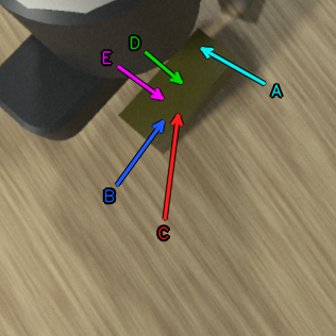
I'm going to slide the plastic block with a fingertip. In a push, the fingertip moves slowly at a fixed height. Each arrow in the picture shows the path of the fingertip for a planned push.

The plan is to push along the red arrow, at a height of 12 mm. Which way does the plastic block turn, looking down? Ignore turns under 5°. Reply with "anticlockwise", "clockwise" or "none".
clockwise
